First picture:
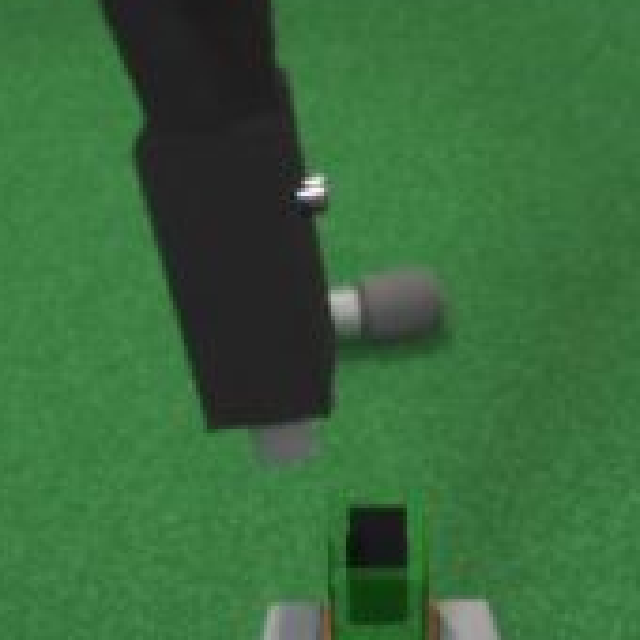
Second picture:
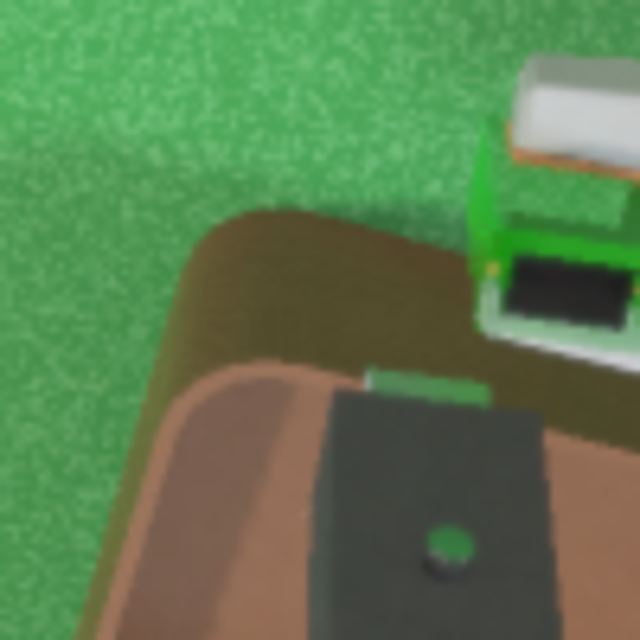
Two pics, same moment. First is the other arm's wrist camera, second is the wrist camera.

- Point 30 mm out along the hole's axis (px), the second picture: (594, 468)
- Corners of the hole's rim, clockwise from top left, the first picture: (347, 506), (405, 505), (409, 567), (346, 568)
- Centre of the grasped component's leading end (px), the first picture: (288, 437)
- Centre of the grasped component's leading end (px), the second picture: (421, 401)
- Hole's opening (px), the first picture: (377, 536)
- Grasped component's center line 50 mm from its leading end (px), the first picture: (190, 11)

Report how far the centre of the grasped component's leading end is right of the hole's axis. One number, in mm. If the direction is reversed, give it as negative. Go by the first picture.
-9.9

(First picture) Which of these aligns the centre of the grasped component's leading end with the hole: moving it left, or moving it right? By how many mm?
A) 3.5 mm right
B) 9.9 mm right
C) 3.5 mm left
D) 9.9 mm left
B

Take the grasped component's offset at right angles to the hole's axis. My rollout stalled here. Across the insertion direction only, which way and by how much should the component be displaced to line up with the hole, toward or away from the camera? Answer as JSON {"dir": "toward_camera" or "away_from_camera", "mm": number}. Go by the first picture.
{"dir": "toward_camera", "mm": 12.8}

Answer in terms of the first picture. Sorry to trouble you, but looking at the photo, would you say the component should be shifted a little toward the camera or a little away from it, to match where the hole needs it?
toward
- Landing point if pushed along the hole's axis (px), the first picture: (291, 478)
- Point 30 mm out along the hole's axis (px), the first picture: (372, 296)

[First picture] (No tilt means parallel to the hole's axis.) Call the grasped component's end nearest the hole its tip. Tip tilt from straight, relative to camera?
2° away from the camera.

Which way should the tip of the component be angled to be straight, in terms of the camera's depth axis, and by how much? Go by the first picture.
Toward the camera, 2°
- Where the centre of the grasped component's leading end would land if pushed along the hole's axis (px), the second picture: (421, 369)
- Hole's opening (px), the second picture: (569, 292)
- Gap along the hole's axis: 5.9 mm

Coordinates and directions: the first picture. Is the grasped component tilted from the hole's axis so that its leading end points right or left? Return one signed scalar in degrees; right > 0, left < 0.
8

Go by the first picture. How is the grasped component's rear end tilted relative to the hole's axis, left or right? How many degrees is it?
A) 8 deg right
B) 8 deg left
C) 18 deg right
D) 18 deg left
B

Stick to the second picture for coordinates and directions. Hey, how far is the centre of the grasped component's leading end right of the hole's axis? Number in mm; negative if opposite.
-14.7

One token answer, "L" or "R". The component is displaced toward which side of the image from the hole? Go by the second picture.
L
